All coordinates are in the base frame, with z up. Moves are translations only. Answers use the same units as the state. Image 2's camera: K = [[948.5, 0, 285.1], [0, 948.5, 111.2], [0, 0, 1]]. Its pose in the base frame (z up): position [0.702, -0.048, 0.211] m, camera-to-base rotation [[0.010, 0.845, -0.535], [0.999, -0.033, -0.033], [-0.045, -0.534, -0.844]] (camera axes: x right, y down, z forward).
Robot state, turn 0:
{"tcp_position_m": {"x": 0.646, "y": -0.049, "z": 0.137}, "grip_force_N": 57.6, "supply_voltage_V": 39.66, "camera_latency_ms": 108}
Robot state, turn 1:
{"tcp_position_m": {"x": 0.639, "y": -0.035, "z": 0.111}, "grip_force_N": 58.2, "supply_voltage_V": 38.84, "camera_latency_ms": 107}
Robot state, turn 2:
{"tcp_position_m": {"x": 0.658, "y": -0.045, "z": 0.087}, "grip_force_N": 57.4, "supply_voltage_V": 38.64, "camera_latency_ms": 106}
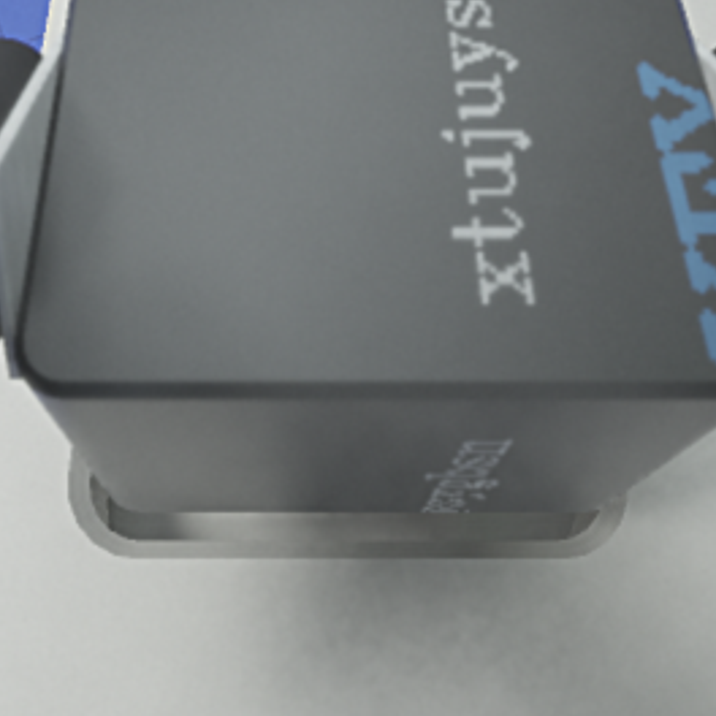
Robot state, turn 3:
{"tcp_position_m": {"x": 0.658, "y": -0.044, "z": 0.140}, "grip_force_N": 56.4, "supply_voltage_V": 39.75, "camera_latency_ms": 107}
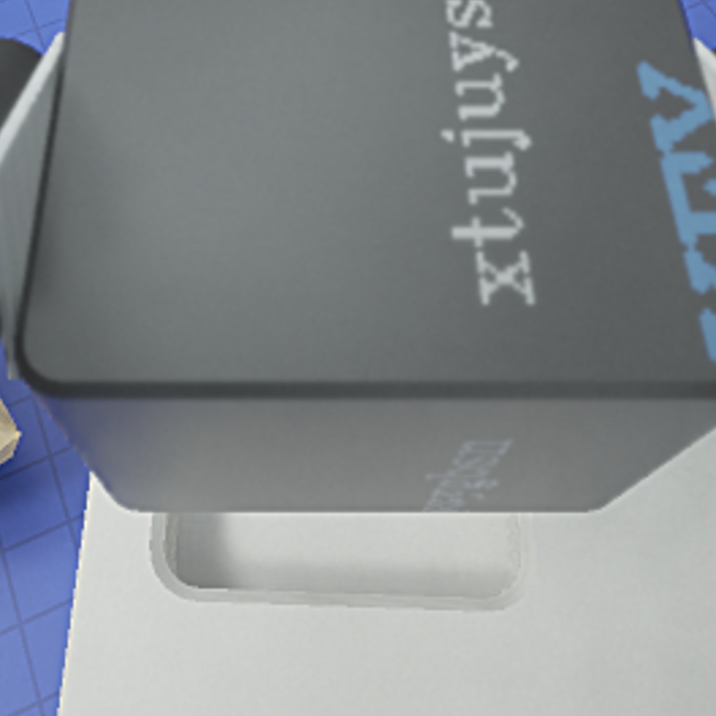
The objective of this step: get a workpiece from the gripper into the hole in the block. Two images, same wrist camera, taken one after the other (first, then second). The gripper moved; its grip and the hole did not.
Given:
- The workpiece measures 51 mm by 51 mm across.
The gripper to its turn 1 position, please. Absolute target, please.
{"x": 0.639, "y": -0.035, "z": 0.111}
